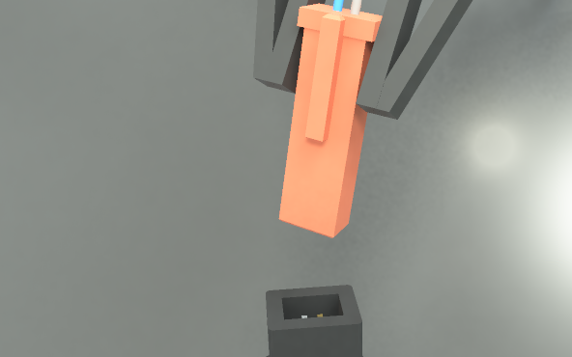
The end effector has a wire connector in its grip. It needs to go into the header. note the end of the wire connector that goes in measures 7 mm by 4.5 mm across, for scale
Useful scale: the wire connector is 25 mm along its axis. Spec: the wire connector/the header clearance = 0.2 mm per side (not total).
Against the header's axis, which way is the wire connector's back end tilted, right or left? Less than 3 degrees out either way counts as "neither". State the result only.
right

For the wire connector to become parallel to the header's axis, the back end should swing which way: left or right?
left

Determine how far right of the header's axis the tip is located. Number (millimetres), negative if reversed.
0.5

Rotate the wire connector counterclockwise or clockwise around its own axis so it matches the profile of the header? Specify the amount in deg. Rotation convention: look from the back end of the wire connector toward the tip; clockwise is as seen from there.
counterclockwise, 31 degrees

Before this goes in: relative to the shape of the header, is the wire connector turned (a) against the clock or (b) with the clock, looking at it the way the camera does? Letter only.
b

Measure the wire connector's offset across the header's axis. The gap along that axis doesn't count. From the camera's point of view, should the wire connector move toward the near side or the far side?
Toward the far side.

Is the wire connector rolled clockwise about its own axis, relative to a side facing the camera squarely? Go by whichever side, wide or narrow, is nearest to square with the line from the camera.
yes
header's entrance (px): [312, 306]
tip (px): [313, 223]
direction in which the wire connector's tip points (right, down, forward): [-0.12, 0.93, 0.34]
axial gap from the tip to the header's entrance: 12.9 mm
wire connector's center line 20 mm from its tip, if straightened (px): [308, 56]
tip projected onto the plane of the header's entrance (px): [316, 316]
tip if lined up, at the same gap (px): [308, 215]
